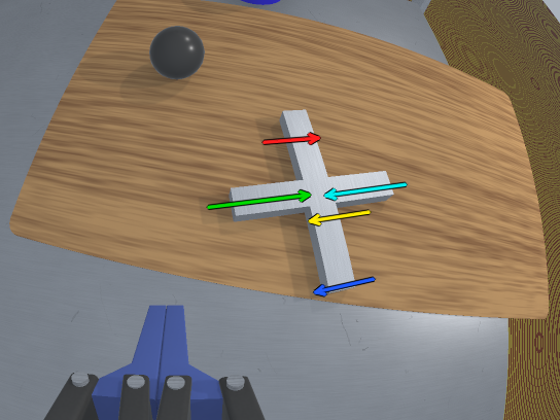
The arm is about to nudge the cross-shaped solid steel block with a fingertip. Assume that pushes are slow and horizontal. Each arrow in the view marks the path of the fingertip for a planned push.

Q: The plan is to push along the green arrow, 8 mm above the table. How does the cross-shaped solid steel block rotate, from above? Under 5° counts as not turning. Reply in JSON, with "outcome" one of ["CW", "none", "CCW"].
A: {"outcome": "none"}
